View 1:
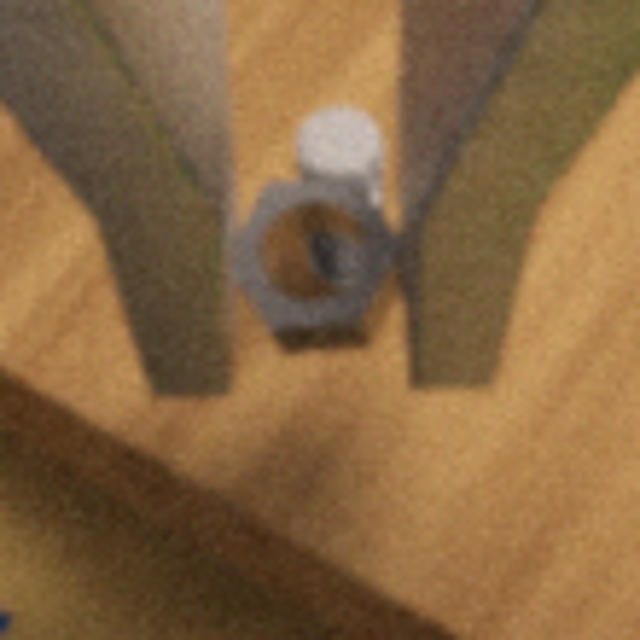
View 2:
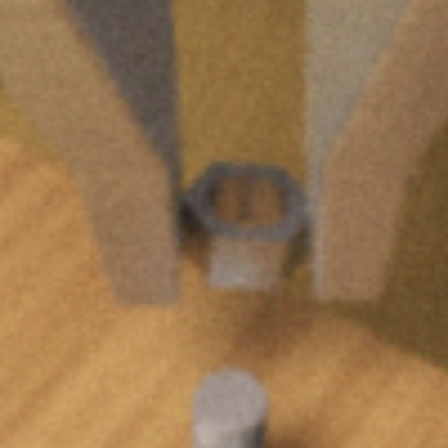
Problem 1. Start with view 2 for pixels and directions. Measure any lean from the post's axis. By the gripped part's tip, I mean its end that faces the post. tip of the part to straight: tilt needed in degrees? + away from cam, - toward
+10.5°

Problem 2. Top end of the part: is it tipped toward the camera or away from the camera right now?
away

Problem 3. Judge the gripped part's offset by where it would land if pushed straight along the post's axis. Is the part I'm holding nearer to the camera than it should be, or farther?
It's farther than it should be.

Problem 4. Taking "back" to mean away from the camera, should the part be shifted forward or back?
forward

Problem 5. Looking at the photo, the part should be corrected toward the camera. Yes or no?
Yes

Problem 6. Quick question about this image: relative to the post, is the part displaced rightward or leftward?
It's displaced rightward.

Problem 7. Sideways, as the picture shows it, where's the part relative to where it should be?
Too far right

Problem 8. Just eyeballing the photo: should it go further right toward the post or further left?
It should go further left.
